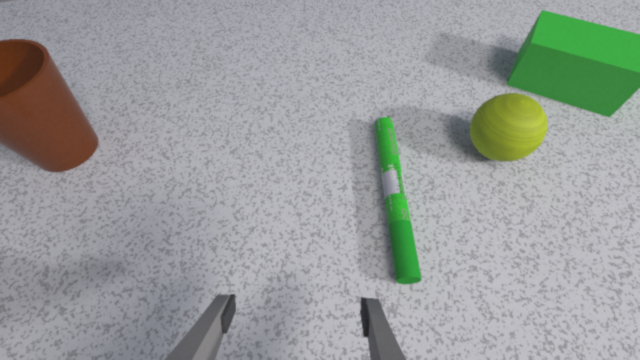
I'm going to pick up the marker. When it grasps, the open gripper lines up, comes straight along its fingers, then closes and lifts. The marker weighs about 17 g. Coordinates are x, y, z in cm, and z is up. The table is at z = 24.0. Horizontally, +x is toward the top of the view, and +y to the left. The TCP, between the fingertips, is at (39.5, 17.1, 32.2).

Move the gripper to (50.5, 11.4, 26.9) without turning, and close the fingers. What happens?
The fingers miss it, and close on air.
